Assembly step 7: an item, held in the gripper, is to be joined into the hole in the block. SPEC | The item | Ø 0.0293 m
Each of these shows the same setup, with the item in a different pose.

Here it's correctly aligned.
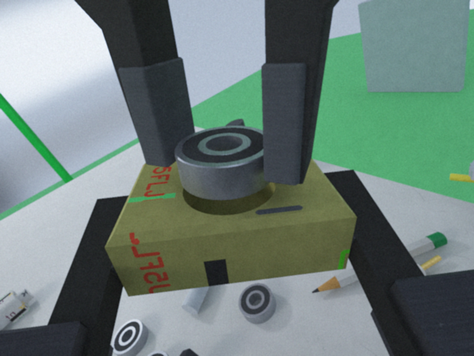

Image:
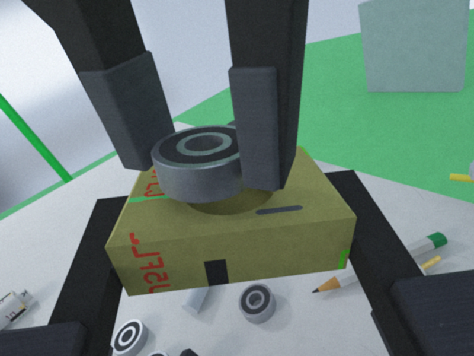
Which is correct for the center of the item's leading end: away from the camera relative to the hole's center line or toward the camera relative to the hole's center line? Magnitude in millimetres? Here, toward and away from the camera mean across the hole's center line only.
2.7 mm toward

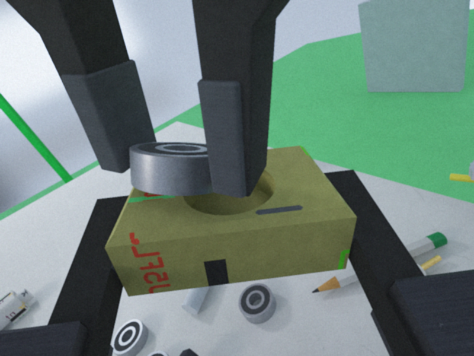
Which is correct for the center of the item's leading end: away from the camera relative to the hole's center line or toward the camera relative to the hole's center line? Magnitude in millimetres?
0.2 mm toward

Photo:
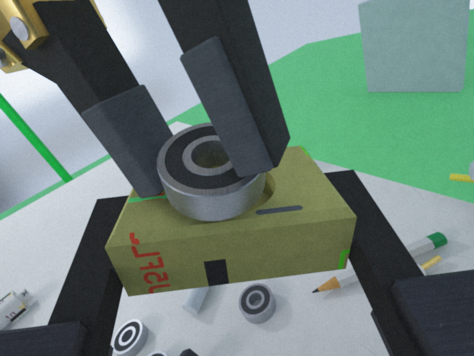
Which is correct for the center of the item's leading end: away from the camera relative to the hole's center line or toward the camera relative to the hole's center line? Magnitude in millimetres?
5.0 mm toward

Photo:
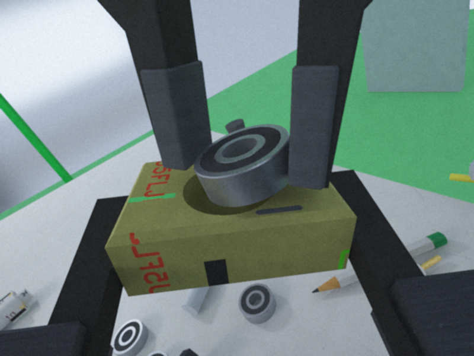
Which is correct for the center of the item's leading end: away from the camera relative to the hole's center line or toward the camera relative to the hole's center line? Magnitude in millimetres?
1.6 mm toward

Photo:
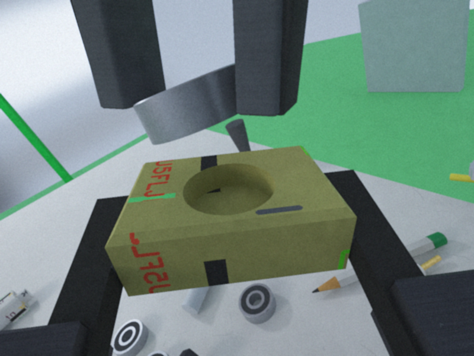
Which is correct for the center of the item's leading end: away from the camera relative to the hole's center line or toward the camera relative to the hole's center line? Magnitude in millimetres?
3.5 mm toward

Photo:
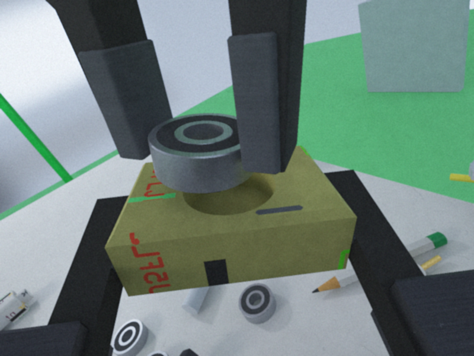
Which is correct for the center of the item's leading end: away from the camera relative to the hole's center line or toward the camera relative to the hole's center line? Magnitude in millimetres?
2.8 mm toward

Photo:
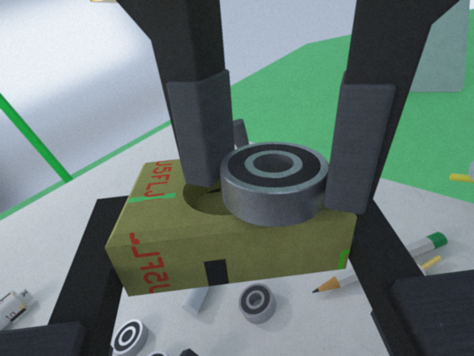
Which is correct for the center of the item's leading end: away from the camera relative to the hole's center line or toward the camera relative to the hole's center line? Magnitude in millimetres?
8.0 mm toward
